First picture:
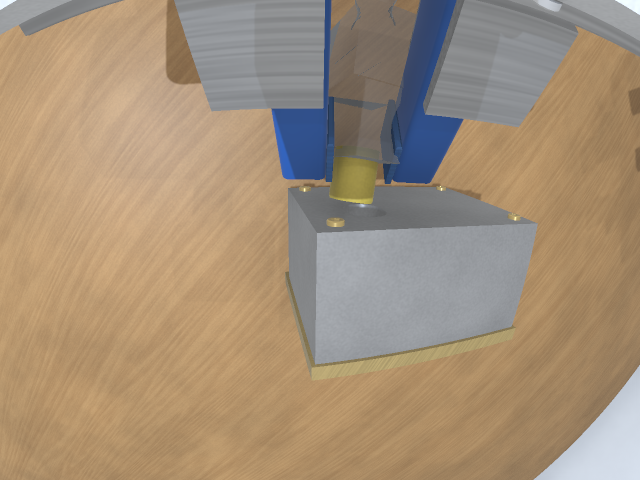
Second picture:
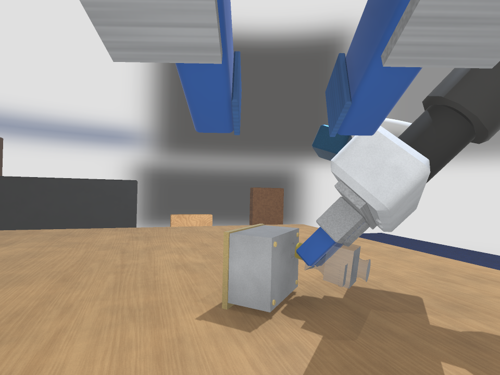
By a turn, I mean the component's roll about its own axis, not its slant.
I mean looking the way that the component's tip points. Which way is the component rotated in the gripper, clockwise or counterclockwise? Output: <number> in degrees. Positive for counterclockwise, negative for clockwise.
+17.1
